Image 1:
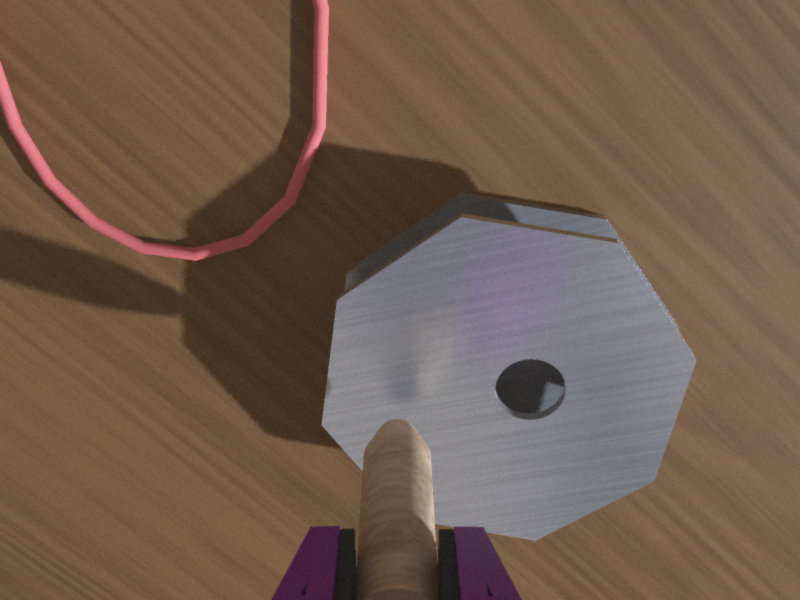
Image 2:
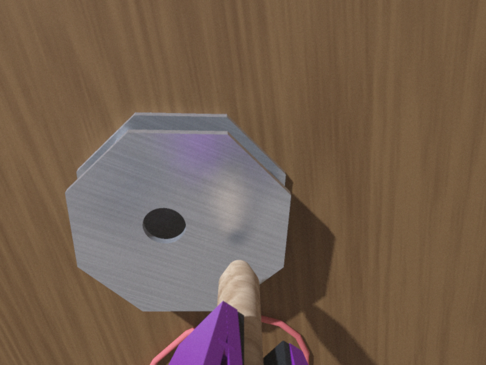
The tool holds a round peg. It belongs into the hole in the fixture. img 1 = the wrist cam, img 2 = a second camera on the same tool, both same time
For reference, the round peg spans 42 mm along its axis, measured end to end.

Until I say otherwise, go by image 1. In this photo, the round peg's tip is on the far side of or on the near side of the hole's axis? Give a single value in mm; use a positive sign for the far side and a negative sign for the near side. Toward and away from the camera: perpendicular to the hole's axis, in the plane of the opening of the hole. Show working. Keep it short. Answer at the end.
Image 1: tip at [397, 434], hole at [530, 390]
Image 2: tip at [239, 269], hole at [164, 226]
Let g be the gap along the axis, d the offset away from image 1's camera, and s the offset to the right in image 1
s ≈ -24.0 mm
In image 1 it looks 4.9 mm out along the axis: 0.51 g + 0.85 d + 0.14 s = 4.9
In image 2 it looks 9.3 mm out along the axis: 0.58 g - 0.74 d - 0.34 s = 9.3
Solving: g = 8.1 mm, d = 4.8 mm
Answer: 4.8
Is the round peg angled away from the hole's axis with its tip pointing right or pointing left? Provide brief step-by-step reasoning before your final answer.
Tip at [397, 434]
30 mm back along its center line: [396, 555]
If it were straight, that would be at [380, 551]
The difference has a component of 16.1 px right
At about 6.87 px/mm, that's 16.1 / 6.87 = 2.3 mm
Its back end leans asin(2.3 / 30) = 4° that way, so its tip points left
Answer: left
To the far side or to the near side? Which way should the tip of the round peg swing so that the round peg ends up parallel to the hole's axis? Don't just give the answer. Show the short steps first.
Tip at [397, 434]
30 mm back along its center line: [396, 555]
If it were straight, that would be at [380, 551]
The difference has a component of 4.5 px to the far side
At about 5.39 px/mm, that's 4.5 / 5.39 = 0.8 mm
Its back end leans asin(0.8 / 30) = 2° that way, so its tip points to the near side
Answer: far side
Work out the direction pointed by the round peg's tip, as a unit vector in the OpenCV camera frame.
[0.00, -0.43, 0.90]
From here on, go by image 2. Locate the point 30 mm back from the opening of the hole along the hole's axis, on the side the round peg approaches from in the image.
[152, 296]
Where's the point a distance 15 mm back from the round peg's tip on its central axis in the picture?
[238, 302]
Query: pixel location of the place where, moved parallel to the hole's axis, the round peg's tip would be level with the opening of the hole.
[238, 252]
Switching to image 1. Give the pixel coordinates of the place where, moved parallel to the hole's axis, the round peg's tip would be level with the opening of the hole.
[400, 410]
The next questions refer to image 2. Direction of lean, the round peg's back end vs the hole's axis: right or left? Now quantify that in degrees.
left, 3°
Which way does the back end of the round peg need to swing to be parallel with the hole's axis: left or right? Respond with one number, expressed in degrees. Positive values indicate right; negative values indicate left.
3
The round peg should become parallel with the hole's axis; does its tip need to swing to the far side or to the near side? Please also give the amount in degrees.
near side, 4°
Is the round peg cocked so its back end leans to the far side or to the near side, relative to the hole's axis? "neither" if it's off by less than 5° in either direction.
neither
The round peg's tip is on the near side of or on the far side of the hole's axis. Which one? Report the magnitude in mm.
far side, 8.9 mm
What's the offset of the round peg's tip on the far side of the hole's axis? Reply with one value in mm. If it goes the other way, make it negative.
8.9
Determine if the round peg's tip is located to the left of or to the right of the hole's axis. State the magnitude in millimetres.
right, 22.9 mm
